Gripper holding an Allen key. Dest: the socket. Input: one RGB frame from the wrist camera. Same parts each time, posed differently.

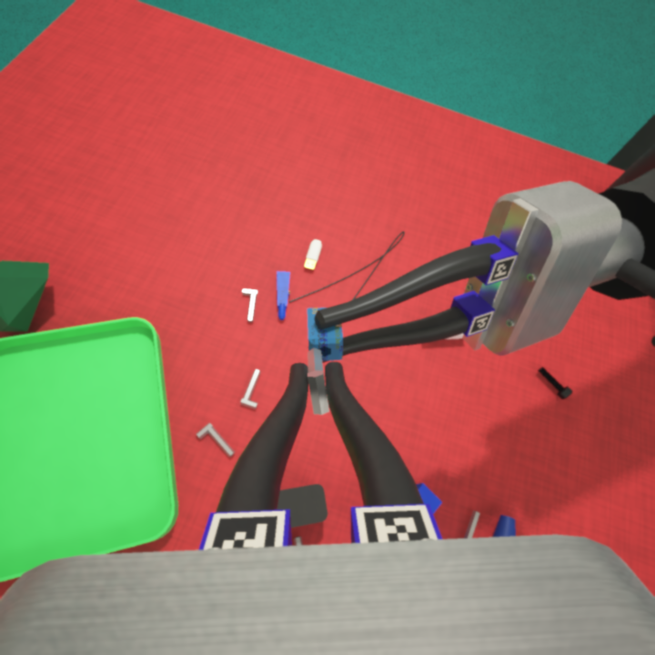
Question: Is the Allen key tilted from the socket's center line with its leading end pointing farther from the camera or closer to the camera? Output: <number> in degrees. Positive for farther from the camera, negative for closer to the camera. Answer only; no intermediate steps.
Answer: 30.6

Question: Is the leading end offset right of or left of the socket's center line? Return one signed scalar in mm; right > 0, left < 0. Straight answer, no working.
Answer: -5

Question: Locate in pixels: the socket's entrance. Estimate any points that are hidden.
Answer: (324, 351)

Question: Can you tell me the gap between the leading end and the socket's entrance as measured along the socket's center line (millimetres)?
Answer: 2

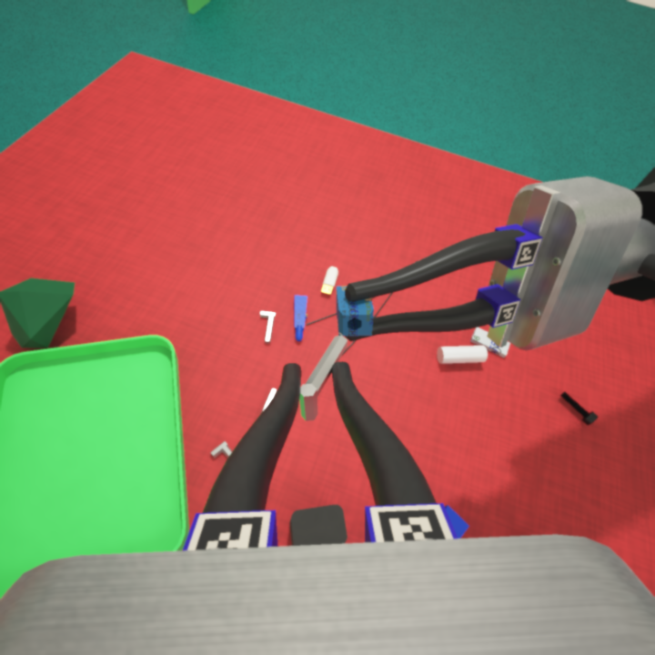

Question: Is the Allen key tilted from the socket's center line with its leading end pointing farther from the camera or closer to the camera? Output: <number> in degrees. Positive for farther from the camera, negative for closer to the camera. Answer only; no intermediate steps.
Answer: -1.3

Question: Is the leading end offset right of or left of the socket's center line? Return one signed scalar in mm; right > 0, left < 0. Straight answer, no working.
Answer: -7

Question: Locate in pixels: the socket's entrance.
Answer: (354, 324)

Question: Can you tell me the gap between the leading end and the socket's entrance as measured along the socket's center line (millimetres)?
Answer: 10

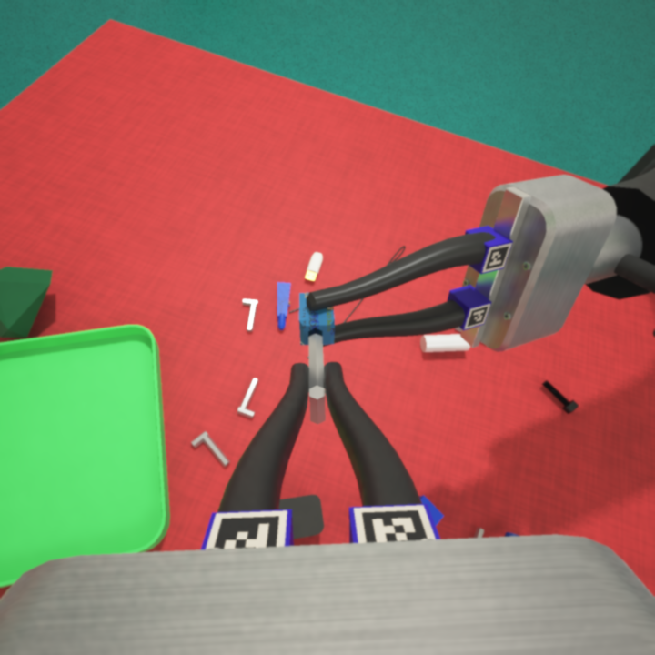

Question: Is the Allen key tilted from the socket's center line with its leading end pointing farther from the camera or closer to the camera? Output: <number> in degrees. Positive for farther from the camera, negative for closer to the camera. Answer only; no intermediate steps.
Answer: 0.0

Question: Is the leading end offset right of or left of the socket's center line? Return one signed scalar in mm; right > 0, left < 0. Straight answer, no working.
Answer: 0

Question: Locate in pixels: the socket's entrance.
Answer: (315, 334)

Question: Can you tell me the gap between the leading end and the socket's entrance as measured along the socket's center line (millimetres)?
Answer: 3

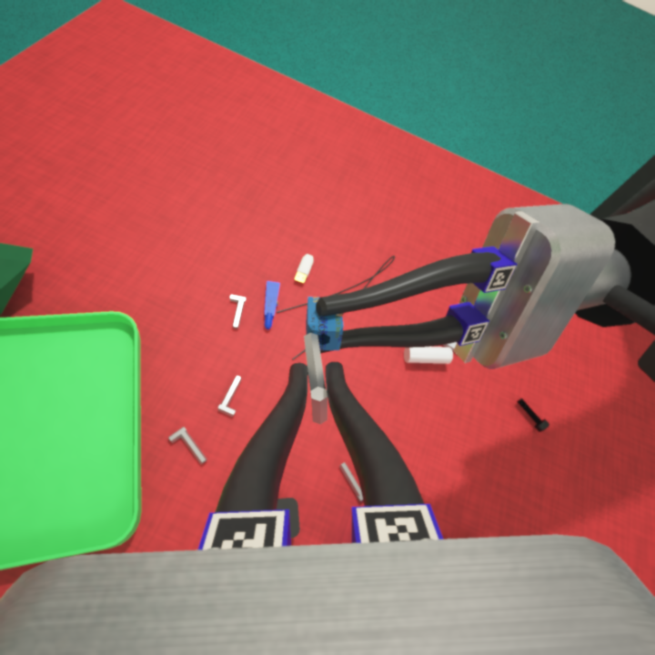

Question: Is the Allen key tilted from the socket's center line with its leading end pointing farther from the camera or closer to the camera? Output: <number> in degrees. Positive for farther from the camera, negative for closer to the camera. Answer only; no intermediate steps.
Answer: -2.8

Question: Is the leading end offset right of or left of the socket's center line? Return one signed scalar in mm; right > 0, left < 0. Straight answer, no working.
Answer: -6

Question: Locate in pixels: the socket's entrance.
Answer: (322, 339)

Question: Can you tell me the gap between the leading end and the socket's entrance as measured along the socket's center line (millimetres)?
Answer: 1

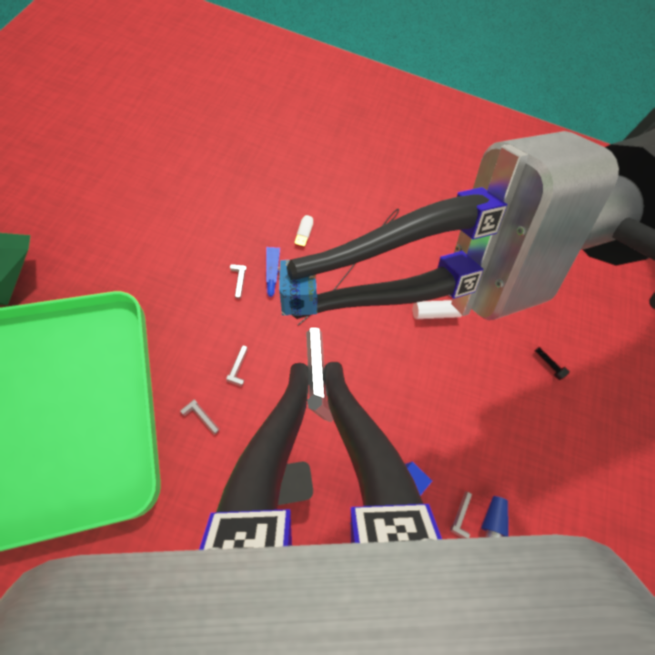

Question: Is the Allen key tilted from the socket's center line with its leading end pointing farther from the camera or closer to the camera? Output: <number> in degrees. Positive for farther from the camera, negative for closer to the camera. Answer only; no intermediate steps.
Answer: -12.1

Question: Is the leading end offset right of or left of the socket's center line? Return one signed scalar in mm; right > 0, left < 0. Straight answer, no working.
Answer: 8

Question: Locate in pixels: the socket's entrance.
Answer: (296, 304)

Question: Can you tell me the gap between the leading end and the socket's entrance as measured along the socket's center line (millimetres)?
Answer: 7

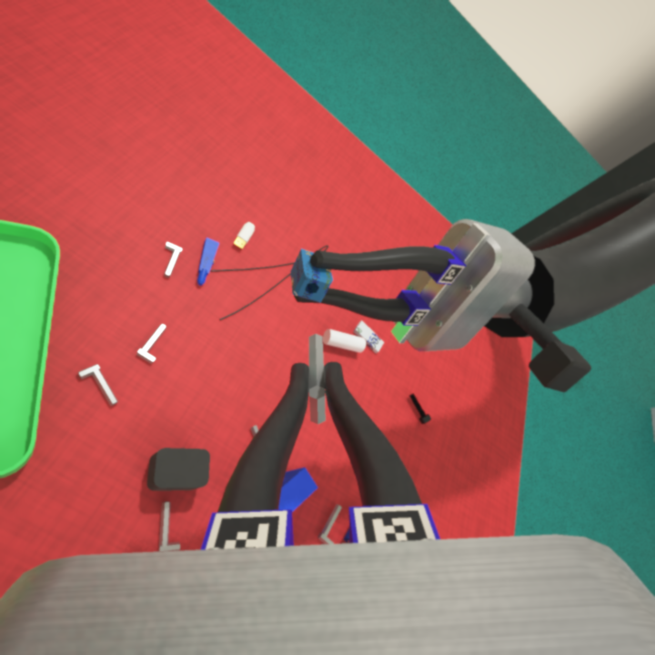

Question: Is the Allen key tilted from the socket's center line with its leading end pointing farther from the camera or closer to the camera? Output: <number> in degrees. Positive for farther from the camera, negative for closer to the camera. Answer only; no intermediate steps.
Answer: 2.4

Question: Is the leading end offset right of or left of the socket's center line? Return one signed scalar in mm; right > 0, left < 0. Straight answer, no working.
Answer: -2

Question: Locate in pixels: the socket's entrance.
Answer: (312, 288)

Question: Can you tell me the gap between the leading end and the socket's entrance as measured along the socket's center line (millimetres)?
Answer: 35

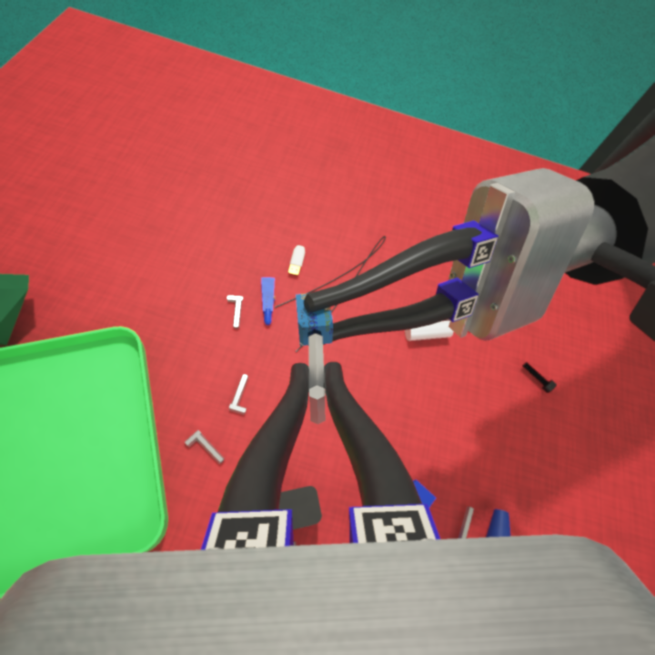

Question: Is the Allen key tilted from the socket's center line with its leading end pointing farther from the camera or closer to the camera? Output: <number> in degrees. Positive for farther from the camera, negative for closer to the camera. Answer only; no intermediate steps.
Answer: 2.0

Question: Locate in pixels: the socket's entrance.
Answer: (314, 334)

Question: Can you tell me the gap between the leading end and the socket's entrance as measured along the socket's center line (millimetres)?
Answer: 7

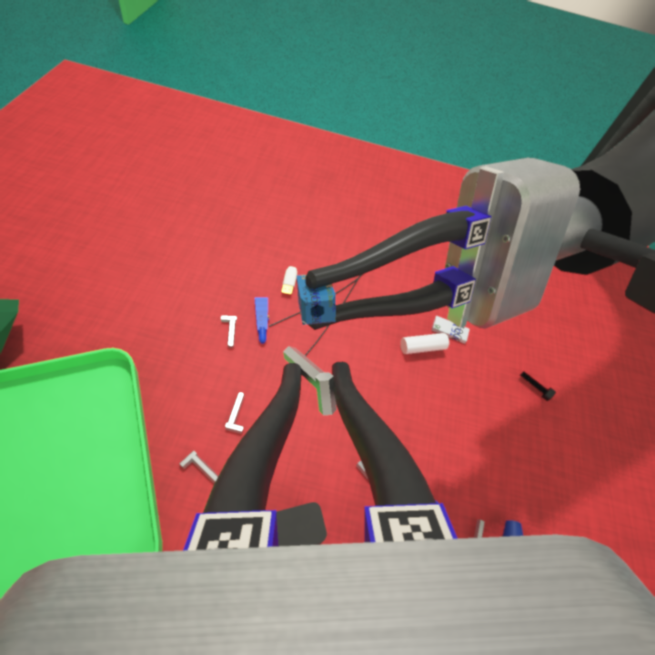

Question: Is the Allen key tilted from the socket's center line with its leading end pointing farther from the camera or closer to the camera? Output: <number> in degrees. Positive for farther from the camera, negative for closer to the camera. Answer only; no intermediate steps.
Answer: 12.2

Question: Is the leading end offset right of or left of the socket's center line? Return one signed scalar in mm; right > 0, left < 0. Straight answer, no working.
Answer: -17

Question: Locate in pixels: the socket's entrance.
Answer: (317, 311)

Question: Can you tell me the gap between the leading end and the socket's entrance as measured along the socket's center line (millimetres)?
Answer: 12
